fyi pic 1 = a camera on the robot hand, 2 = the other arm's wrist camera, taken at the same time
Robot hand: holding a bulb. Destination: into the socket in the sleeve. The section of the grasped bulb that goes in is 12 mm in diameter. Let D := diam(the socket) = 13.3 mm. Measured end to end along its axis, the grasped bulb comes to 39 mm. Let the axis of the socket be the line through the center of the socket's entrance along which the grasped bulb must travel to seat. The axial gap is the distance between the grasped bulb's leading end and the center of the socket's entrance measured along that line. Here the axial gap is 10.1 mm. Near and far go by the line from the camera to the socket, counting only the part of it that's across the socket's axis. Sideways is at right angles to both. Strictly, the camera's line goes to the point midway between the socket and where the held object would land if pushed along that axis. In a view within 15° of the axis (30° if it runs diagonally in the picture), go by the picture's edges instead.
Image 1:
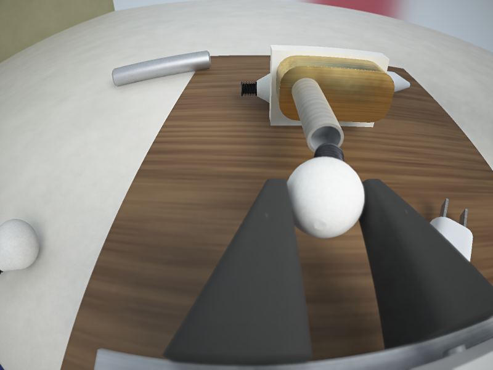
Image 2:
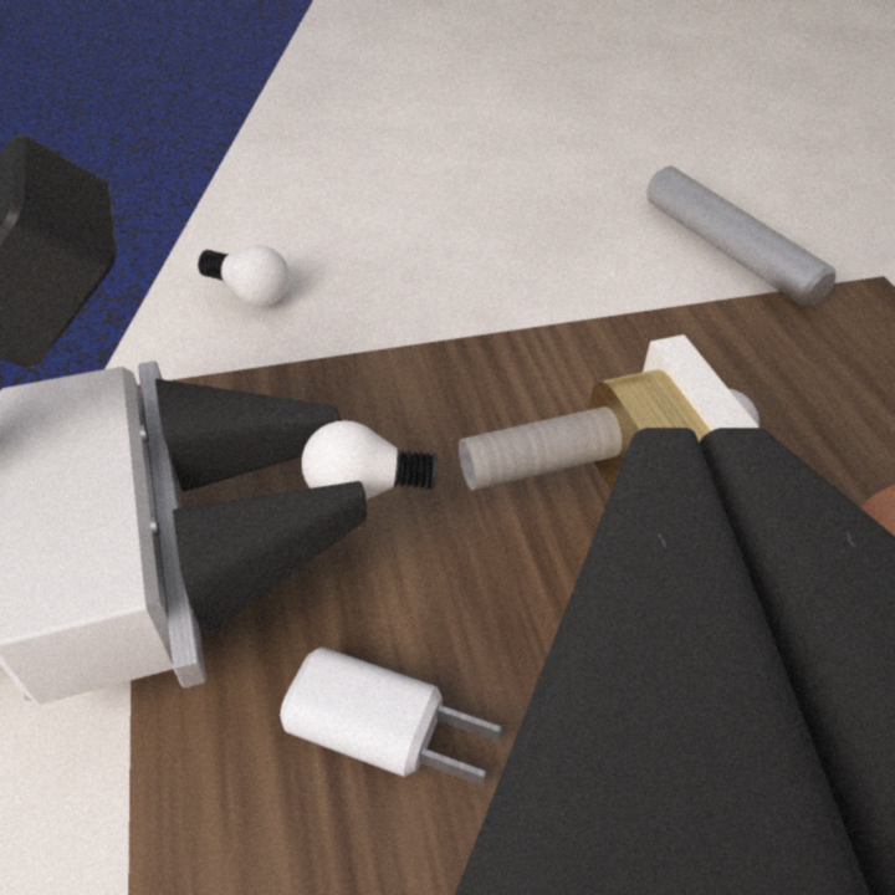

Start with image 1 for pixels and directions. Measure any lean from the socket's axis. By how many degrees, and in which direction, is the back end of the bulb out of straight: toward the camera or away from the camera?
15°, toward the camera
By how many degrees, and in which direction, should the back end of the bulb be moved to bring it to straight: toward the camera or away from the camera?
15°, away from the camera
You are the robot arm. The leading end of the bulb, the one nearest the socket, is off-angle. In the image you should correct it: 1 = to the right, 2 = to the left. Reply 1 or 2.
2
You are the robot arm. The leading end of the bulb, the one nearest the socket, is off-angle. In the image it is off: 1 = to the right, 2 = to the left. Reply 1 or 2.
1
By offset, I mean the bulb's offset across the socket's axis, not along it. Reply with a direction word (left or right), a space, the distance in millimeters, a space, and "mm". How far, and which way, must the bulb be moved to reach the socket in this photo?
right 1.0 mm
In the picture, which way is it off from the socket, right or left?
left
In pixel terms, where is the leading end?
(329, 155)
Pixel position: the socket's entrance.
(325, 139)
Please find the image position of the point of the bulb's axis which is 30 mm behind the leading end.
(323, 203)
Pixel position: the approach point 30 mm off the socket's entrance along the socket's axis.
(344, 190)
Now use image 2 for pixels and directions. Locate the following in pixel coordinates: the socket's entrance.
(467, 464)
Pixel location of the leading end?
(434, 471)
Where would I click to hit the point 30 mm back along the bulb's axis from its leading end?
(334, 462)
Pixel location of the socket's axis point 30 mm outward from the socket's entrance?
(370, 487)
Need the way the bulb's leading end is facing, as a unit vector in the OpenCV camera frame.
[0.99, 0.10, 0.11]
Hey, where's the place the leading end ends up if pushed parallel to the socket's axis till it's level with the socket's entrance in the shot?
(466, 464)
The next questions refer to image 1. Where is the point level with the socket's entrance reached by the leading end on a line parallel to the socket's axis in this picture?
(323, 140)
